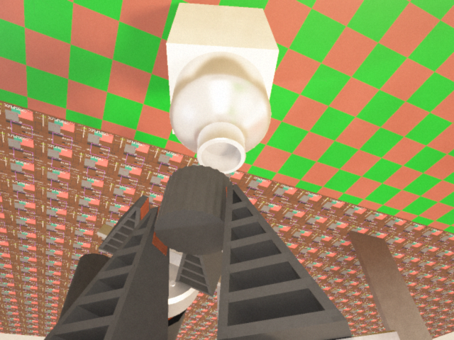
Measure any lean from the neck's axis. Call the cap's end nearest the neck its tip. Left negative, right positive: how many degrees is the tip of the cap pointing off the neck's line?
5°

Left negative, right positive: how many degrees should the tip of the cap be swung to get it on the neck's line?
-5°

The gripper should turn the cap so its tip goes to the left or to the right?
So the tip goes to the left.

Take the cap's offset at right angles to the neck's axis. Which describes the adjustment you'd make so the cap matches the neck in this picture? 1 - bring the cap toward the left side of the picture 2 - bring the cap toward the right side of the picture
2

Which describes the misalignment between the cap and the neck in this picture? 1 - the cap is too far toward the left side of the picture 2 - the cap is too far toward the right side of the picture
1

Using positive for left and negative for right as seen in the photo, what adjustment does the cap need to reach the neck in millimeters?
-10.9 mm

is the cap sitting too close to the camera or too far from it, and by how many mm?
too close to the camera, 4.6 mm

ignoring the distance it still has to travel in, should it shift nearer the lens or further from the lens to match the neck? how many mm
further from the lens, 4.6 mm
